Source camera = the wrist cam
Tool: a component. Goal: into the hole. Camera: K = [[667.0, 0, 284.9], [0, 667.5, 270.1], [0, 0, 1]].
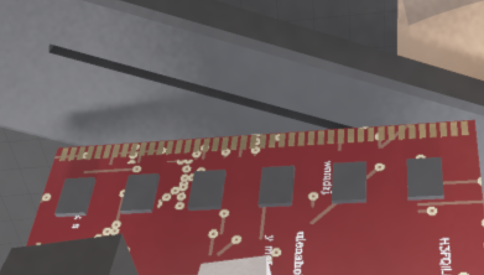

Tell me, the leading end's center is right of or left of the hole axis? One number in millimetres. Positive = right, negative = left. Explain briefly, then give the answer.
Leading end at [255, 136], hole at [248, 102]
Gap along the axis ≈ 16.5 mm
Pushed straight in, it lands at [257, 101]
Its miss has a component of 9.1 px right
Scale that way ≈ 4.42 px/mm
Offset = 9.1 / 4.42 = 2.1 mm
So: 2.1
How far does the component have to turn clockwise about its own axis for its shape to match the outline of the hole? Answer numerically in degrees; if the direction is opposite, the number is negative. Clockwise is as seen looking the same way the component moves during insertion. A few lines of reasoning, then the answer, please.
Across its leading end, its midline runs from [68, 148] to [463, 122]
Matched to the hole, that would run from [47, 85] to [439, 182]
So it's rolled about 26° counterclockwise
So: 26
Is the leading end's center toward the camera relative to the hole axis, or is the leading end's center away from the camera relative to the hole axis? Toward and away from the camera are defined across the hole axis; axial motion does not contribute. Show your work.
Leading end at [255, 136], hole at [248, 102]
Gap along the axis ≈ 16.5 mm
Pushed straight in, it lands at [257, 101]
Its miss has a component of 2.6 px toward the camera
Scale that way ≈ 4.09 px/mm
Offset = 2.6 / 4.09 = 0.6 mm
So: toward
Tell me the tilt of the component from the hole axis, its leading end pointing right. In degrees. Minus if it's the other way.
2
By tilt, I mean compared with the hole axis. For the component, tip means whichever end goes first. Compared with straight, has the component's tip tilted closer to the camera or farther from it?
Closer to the camera.
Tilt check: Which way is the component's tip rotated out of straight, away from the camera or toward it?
The tip is rotated 19° toward the camera.
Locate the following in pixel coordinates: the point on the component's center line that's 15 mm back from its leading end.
[248, 193]
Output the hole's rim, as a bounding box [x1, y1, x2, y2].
[56, 45, 423, 153]
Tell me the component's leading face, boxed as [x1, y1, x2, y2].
[67, 119, 463, 151]
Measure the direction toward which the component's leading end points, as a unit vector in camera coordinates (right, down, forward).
[0.07, -0.85, 0.52]
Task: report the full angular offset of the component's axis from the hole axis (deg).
19
